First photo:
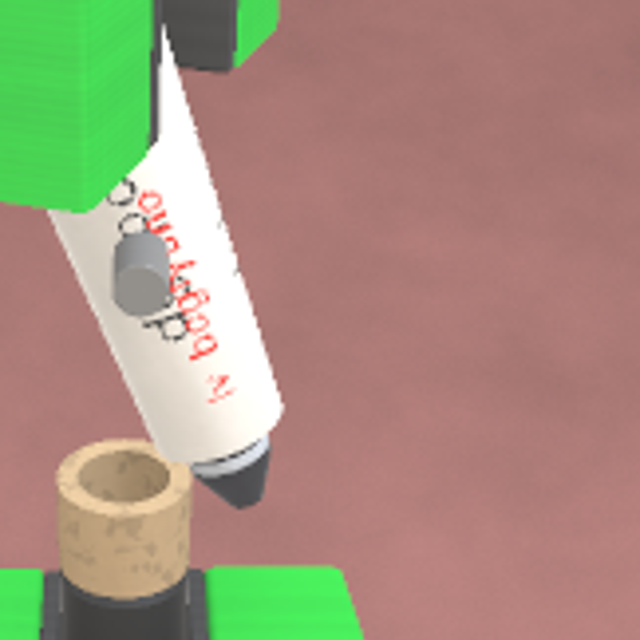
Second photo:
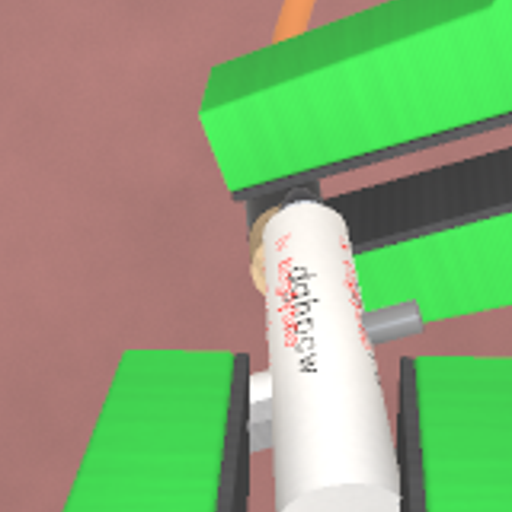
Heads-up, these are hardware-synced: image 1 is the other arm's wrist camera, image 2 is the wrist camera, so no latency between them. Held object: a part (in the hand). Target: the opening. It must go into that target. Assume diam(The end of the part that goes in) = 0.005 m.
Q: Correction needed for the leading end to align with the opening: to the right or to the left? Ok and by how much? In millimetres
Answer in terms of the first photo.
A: left, 8 mm

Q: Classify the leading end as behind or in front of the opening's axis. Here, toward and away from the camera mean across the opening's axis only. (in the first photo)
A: in front

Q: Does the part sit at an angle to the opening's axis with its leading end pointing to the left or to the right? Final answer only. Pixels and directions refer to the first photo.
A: right

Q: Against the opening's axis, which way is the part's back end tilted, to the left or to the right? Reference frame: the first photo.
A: left

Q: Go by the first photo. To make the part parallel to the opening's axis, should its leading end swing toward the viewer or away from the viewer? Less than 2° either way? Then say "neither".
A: away

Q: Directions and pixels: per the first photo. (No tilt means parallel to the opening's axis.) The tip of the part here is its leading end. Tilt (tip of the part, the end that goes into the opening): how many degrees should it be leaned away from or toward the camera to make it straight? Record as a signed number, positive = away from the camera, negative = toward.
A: 5°
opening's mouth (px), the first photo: (124, 476)
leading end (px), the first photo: (246, 498)
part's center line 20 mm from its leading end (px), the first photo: (134, 205)
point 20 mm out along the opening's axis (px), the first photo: (123, 182)
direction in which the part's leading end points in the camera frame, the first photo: [0.34, 0.83, 0.44]
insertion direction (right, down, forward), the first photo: [0.00, 0.83, 0.55]
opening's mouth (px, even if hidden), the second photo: (293, 268)
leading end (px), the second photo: (299, 195)
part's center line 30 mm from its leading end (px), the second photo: (332, 445)
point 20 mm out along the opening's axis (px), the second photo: (309, 367)
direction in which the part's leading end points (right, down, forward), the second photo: [-0.10, -0.74, 0.66]
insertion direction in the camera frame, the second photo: [-0.09, -0.46, 0.89]
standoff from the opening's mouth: 1 mm
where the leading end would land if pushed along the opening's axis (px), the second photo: (299, 192)
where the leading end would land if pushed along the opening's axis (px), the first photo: (246, 505)

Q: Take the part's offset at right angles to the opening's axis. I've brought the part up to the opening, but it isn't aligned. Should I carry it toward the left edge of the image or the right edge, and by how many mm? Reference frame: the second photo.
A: The left edge, 2 mm

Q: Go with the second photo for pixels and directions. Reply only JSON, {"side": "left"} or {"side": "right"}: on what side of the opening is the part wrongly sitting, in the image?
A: {"side": "right"}
